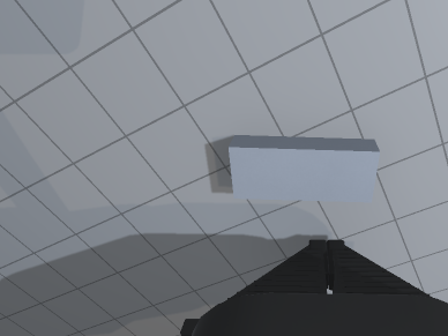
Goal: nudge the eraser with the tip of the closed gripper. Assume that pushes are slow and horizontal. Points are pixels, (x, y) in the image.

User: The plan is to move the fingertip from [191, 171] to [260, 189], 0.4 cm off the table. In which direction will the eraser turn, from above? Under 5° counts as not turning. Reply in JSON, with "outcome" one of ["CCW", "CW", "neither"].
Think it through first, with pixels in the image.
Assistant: In the image, it goes mostly right.
The center of mass is at [303, 169].
The push's line passes below the center of mass.
Pushing right, below the center of mass, turns it counterclockwise.
Answer: {"outcome": "CCW"}
